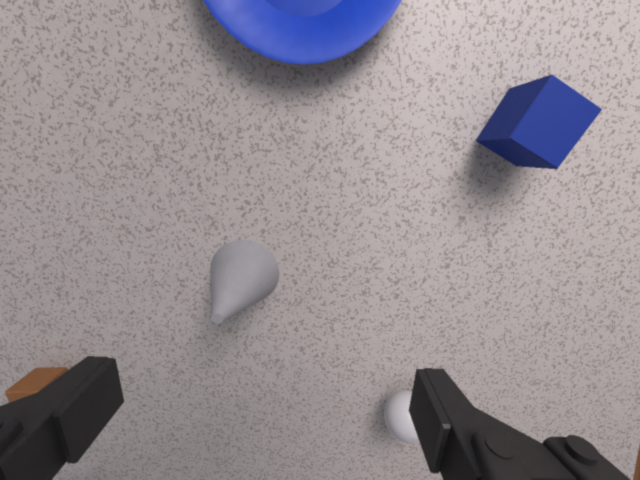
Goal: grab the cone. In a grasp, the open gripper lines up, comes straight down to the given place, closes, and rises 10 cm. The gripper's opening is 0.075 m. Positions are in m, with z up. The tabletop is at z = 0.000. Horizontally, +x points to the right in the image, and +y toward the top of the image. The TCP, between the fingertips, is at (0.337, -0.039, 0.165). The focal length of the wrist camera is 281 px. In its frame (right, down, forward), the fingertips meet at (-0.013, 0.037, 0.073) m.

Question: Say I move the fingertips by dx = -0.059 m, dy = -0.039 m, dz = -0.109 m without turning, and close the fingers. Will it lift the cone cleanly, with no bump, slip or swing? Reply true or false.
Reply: true

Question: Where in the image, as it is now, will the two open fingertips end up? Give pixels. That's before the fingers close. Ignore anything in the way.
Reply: (154, 300) and (267, 305)
